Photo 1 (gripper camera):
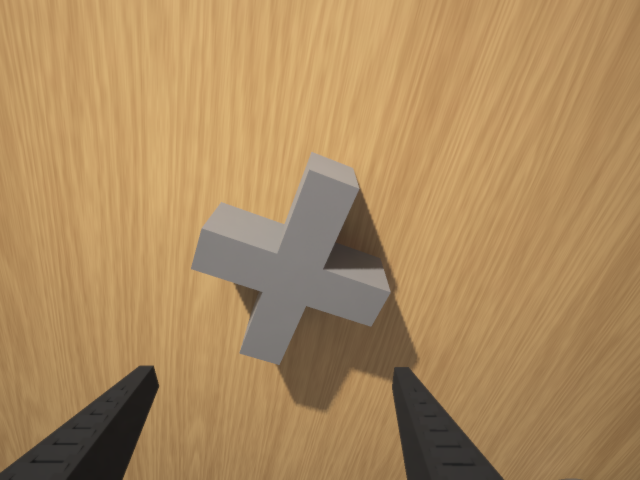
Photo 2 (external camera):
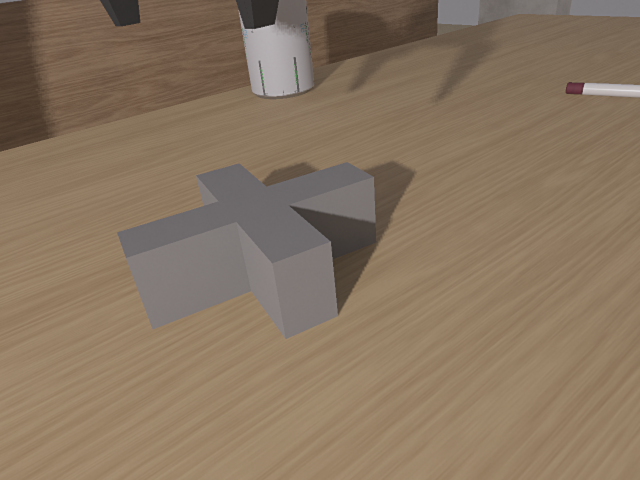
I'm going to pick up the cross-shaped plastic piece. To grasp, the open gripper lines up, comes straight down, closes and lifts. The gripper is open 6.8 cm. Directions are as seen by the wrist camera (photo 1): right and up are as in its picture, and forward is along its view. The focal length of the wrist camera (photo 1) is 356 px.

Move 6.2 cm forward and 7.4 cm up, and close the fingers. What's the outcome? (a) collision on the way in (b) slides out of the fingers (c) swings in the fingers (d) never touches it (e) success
e

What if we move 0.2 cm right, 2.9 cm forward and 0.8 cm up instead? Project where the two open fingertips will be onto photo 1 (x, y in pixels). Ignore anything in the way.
(197, 322) and (382, 323)

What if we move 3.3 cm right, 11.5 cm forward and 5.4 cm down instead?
(296, 391) and (407, 392)

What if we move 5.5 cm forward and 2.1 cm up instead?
(213, 280) and (367, 281)

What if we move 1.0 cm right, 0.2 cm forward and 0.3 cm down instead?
(192, 384) and (425, 385)

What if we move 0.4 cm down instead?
(156, 389) and (393, 390)

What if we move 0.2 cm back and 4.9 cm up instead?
(152, 205) and (394, 206)

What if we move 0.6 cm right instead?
(176, 376) and (413, 377)
